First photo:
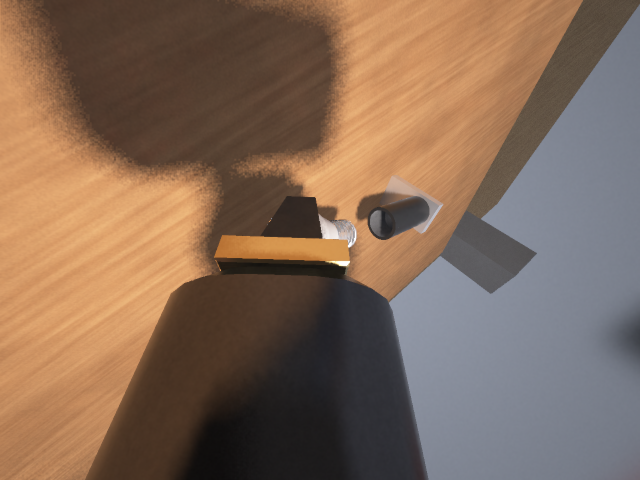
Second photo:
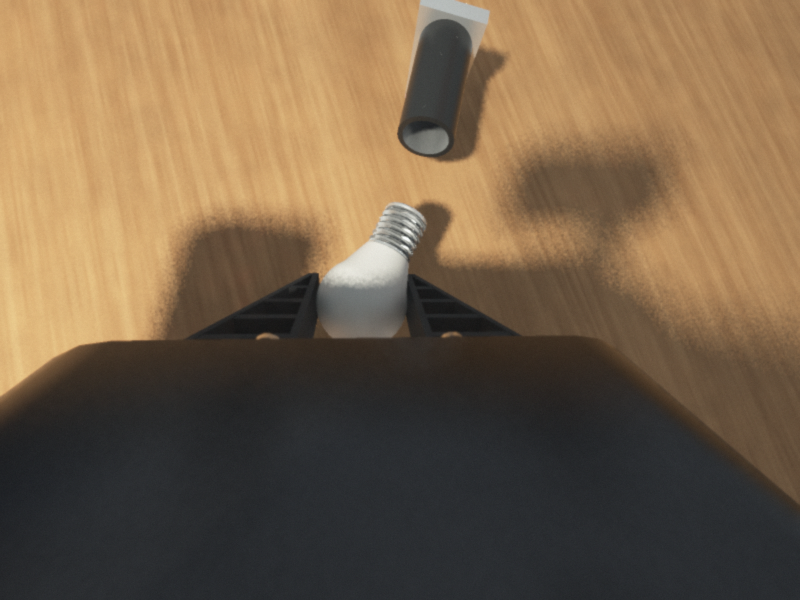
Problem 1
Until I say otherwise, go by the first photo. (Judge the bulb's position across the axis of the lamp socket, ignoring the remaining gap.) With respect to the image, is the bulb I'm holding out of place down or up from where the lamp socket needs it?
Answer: up

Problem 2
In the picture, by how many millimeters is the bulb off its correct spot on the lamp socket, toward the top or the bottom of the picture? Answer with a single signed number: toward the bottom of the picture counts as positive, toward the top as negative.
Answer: -1.8 mm

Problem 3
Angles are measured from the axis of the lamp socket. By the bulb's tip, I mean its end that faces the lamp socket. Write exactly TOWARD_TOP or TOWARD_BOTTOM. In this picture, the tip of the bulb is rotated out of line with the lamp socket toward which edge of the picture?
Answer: TOWARD_BOTTOM

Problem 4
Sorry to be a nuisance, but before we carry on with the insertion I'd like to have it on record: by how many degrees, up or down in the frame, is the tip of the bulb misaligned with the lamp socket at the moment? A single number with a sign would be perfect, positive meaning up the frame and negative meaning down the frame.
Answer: -7.9°

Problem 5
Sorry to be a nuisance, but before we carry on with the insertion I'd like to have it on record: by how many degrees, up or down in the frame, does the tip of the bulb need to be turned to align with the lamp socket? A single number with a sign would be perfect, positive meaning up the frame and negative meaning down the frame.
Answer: +7.9°

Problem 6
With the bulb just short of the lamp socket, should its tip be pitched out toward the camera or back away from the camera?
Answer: Out toward the camera

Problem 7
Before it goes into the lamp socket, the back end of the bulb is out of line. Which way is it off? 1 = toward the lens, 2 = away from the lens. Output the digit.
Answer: 1

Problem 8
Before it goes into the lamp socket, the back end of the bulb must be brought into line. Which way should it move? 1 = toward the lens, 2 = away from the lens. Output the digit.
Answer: 2
